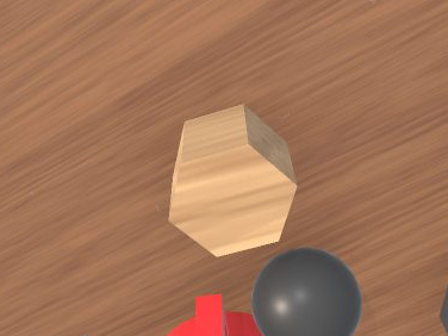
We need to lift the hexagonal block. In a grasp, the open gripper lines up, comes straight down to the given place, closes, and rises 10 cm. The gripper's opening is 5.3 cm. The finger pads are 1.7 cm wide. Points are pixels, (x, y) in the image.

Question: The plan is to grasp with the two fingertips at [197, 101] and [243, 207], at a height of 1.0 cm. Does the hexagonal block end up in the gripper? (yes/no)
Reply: no
